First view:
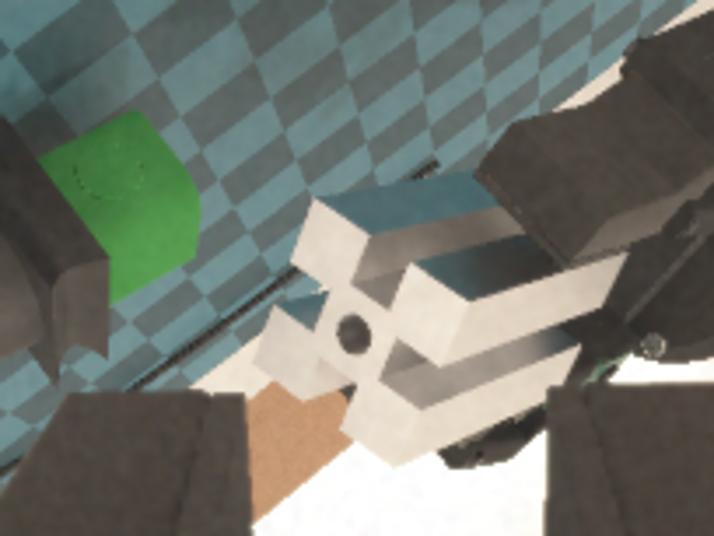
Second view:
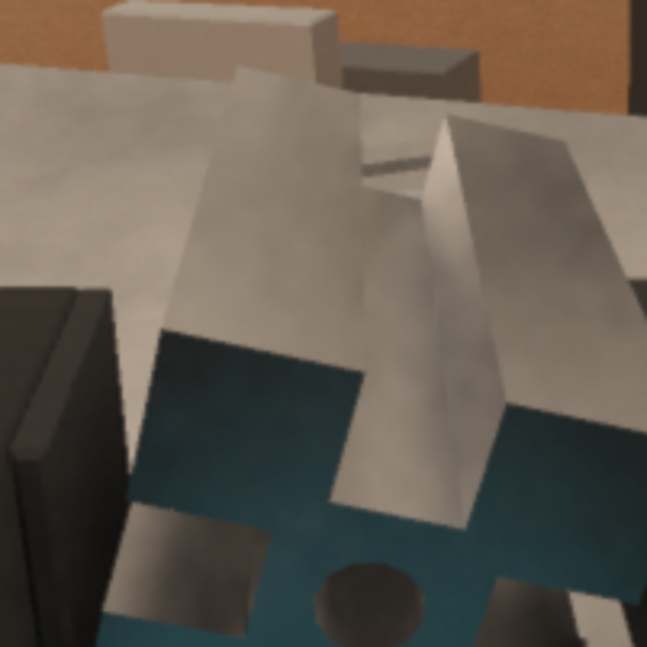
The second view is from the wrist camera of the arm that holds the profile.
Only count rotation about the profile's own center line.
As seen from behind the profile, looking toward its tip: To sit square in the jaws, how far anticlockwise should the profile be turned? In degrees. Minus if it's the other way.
15
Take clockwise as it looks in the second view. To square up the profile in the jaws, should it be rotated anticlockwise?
Yes
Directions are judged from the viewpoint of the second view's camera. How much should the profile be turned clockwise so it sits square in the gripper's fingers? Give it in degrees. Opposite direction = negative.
-15
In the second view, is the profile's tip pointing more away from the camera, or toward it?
Away
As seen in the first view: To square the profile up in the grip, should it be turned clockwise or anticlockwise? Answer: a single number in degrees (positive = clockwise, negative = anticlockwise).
15
